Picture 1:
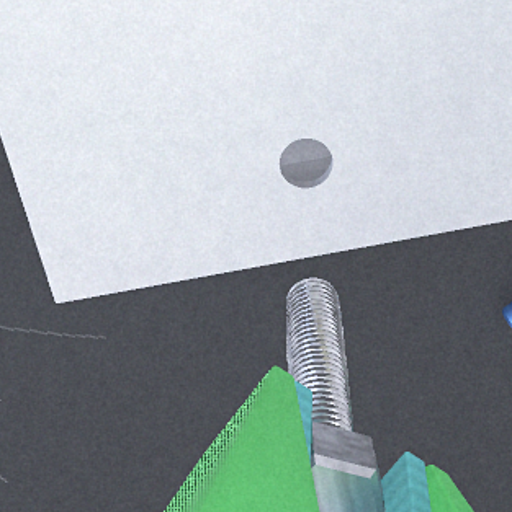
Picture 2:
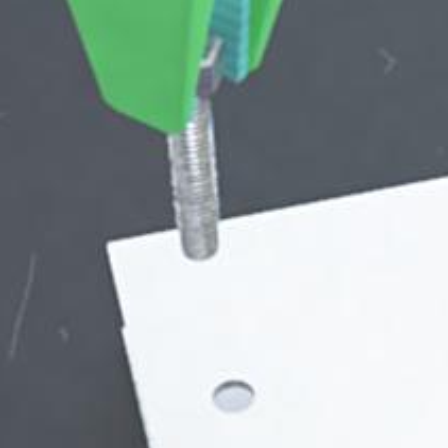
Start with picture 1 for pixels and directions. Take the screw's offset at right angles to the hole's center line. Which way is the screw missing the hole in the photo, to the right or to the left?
It's missing it to the left.
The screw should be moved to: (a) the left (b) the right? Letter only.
b
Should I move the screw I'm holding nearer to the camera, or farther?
I should move it nearer.
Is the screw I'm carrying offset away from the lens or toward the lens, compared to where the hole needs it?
It's offset away from the lens.
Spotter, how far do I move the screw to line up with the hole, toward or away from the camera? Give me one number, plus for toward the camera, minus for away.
+2.3 mm
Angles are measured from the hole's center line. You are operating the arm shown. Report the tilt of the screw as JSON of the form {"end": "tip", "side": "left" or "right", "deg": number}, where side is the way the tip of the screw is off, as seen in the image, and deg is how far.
{"end": "tip", "side": "right", "deg": 2}
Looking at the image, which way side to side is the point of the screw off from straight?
Right
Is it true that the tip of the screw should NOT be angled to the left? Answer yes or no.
no
